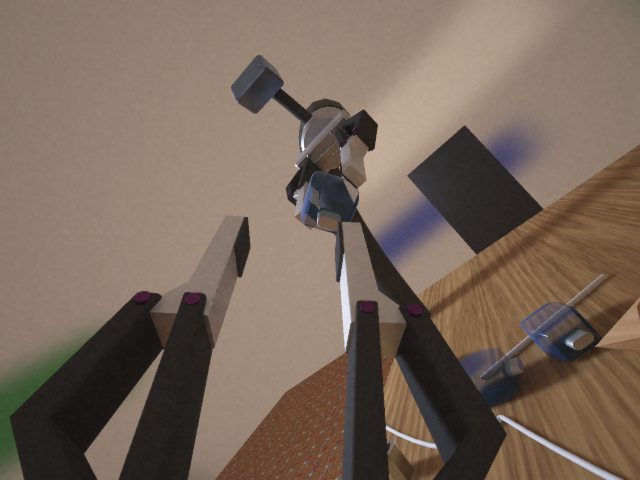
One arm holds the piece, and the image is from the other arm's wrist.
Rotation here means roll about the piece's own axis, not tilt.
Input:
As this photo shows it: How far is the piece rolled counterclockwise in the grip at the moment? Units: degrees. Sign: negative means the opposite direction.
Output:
26
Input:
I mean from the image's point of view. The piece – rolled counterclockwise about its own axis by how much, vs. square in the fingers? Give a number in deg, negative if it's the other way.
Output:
26
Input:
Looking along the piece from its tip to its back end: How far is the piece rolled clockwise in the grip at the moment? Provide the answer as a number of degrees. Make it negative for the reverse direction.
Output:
-26
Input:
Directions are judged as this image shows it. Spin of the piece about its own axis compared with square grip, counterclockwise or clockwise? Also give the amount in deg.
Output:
26 degrees counterclockwise
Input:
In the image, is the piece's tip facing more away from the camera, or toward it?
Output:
Toward
